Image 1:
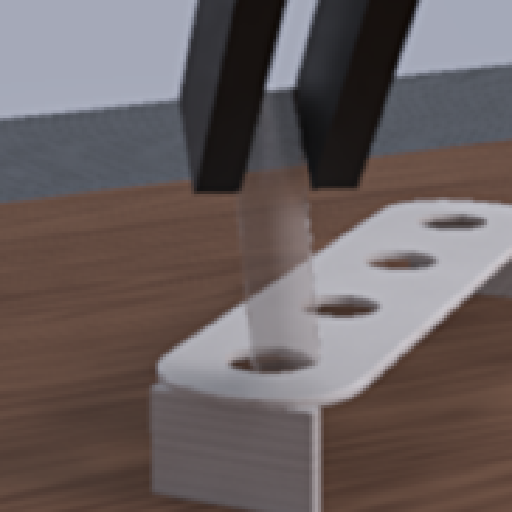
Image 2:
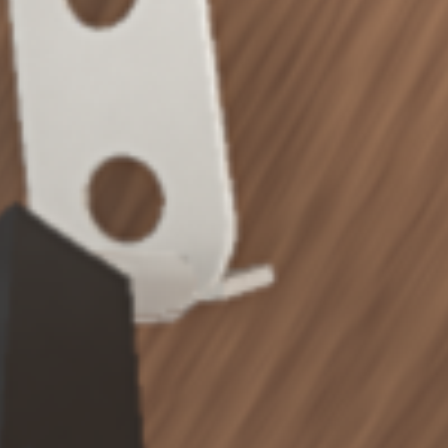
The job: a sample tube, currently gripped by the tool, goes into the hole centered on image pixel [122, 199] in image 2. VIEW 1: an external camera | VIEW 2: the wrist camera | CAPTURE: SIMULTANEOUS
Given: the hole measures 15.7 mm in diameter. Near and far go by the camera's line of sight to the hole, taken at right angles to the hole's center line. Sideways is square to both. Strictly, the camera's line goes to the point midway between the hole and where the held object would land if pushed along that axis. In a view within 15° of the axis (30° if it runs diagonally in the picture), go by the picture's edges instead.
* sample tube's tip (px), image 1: (286, 365)
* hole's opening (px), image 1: (268, 360)
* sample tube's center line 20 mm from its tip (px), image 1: (275, 248)
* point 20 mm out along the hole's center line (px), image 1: (267, 252)
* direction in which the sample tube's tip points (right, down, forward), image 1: [0.09, 0.99, 0.04]
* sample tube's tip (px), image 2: (168, 284)
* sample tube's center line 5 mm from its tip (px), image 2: (149, 286)
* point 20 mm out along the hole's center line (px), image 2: (57, 208)
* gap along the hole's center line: 4.6 mm
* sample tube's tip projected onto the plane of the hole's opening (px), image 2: (182, 281)
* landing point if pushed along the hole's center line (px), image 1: (286, 391)
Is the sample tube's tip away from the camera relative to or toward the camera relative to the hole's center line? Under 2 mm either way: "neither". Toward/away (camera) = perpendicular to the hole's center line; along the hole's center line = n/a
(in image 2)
toward
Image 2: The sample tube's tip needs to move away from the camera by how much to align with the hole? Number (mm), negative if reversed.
7.3
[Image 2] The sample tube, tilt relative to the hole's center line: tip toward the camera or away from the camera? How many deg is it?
toward, 7°
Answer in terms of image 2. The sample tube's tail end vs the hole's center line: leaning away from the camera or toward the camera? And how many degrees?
away, 7°
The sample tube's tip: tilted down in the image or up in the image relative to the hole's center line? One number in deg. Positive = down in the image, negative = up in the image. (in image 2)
7
